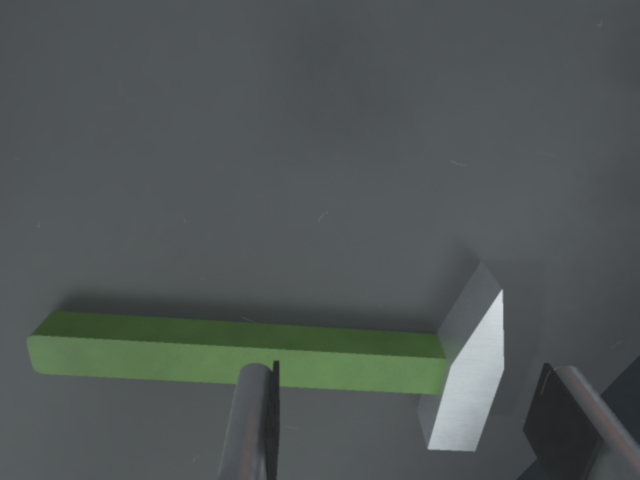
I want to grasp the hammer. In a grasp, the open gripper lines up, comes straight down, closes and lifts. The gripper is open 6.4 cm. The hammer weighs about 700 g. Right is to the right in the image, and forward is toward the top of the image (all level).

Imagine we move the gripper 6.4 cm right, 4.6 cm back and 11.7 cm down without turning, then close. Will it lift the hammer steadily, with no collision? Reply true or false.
false

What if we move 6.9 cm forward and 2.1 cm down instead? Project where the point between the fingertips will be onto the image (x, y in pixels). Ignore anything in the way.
[414, 101]

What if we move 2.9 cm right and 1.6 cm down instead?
[498, 352]
